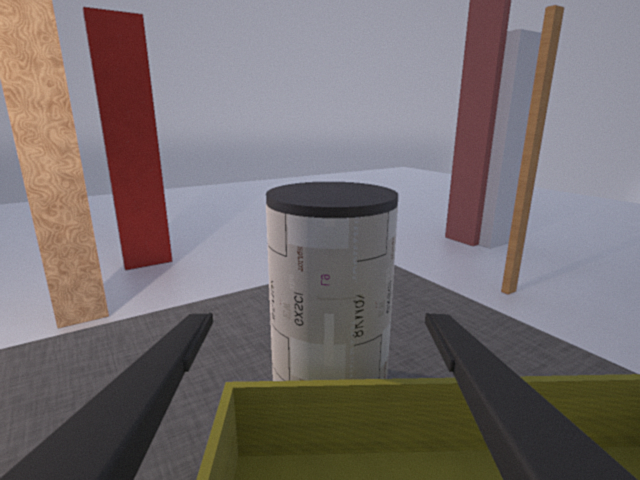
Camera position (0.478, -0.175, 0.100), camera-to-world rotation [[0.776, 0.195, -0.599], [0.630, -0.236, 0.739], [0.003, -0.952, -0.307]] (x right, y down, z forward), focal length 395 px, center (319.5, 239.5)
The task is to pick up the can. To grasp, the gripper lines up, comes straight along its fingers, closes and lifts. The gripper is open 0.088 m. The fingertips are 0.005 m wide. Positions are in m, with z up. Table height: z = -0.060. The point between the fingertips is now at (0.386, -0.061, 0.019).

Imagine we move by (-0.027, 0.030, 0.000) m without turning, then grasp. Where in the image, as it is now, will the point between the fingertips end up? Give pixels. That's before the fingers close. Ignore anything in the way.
(315, 277)

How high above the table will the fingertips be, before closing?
0.079 m

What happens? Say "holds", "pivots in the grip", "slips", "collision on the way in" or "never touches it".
holds
